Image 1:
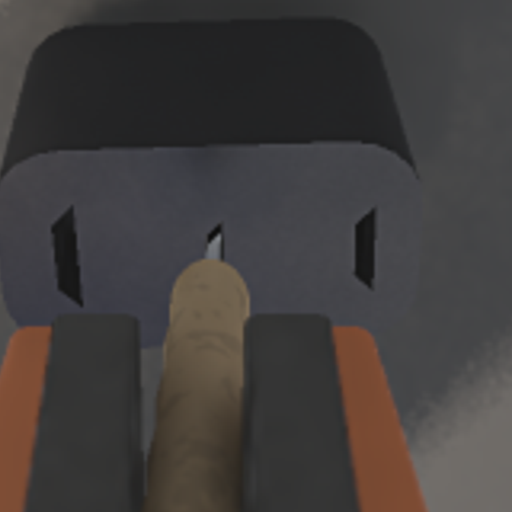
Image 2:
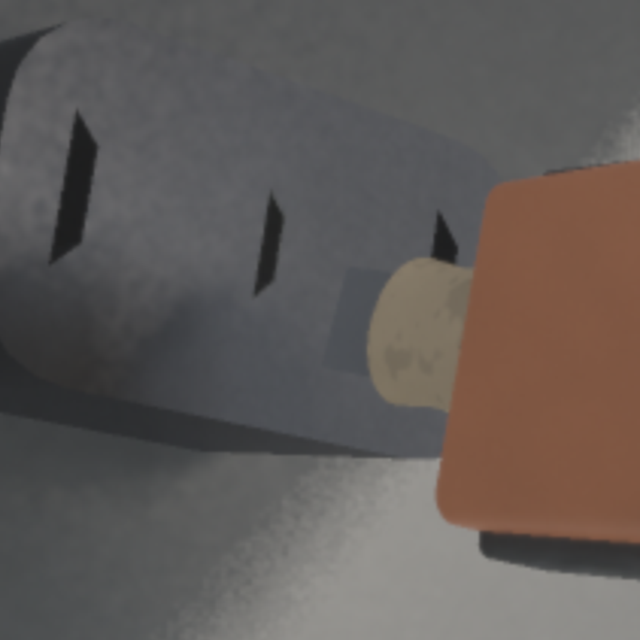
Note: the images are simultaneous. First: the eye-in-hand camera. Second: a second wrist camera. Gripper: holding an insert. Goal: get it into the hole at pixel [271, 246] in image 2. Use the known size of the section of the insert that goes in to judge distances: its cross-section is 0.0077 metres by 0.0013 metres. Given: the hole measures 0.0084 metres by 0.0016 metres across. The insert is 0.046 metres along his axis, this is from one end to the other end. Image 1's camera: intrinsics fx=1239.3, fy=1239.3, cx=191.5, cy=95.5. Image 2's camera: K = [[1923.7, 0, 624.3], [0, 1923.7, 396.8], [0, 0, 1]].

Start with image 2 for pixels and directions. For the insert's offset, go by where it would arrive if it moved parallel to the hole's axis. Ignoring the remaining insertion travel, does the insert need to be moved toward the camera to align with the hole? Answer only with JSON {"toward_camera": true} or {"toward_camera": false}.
{"toward_camera": false}
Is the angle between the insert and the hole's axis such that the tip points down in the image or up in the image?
Up
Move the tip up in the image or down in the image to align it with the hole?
Up
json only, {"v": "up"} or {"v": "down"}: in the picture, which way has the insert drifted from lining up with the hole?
{"v": "down"}
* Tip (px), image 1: [214, 265]
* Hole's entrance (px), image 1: [215, 253]
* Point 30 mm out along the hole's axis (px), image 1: [220, 445]
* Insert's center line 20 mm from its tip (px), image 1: [204, 375]
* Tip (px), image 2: [340, 318]
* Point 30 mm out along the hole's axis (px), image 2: [524, 221]
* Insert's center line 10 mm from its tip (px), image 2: [427, 333]
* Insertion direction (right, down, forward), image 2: [-0.70, 0.00, 0.72]
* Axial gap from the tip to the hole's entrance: 10.5 mm
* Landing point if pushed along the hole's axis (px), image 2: [260, 322]
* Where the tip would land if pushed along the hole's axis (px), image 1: [212, 209]
